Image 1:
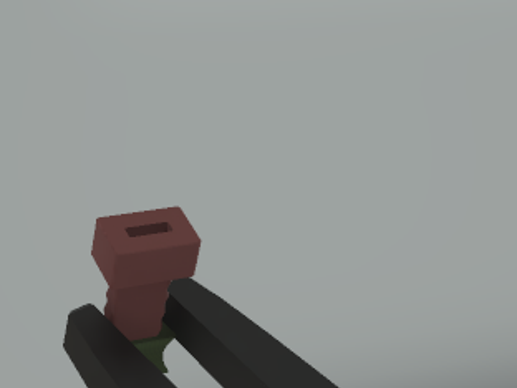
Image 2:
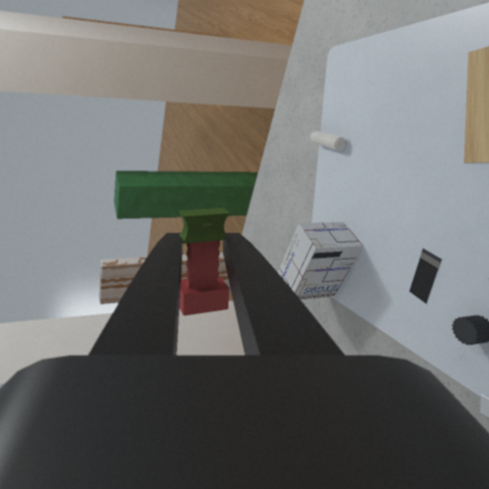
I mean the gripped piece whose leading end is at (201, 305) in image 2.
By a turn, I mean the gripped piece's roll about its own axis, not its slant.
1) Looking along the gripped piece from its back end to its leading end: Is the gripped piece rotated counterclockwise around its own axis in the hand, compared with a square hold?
Yes

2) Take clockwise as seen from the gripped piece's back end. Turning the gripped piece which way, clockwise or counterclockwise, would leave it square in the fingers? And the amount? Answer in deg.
17° clockwise

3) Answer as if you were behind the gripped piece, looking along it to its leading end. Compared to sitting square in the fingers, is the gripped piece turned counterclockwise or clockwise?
Counterclockwise

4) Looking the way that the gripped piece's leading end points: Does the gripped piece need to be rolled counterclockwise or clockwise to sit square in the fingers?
Clockwise
